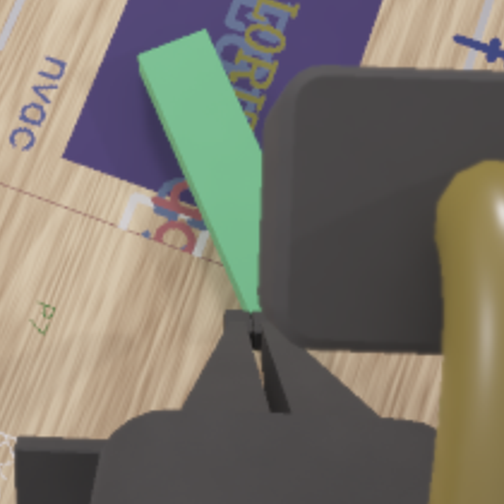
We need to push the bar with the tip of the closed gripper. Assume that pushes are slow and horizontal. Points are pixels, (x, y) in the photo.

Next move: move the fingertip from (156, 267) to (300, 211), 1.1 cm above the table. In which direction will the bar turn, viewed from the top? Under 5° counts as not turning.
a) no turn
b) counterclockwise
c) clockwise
b

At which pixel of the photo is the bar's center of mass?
(230, 182)
